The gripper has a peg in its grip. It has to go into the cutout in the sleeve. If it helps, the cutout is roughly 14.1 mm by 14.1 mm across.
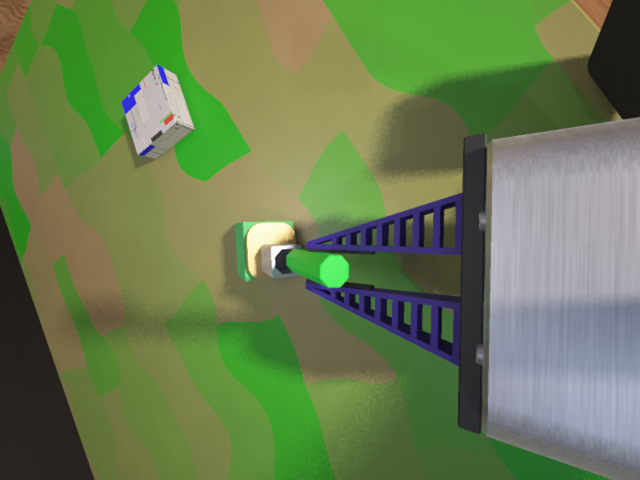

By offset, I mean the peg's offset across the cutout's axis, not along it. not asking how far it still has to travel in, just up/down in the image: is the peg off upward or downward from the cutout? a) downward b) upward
b

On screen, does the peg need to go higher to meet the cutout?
No

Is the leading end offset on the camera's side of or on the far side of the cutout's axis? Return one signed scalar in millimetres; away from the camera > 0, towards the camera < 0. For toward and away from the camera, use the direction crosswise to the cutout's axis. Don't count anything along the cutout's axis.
3.1

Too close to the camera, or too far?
Too far.

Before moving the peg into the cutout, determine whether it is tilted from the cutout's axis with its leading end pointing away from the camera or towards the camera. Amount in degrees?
away, 3°

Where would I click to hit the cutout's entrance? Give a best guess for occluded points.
(287, 261)

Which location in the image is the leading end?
(297, 260)

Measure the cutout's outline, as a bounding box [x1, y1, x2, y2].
[274, 248, 299, 274]

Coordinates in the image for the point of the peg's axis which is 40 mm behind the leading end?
(328, 269)

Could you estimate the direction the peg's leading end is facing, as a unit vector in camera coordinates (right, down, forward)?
[-0.39, -0.02, 0.92]

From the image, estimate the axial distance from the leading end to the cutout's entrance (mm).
6.2 mm

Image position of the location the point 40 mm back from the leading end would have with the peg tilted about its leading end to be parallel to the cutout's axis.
(332, 270)

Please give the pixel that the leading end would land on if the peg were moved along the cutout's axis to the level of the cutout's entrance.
(293, 259)
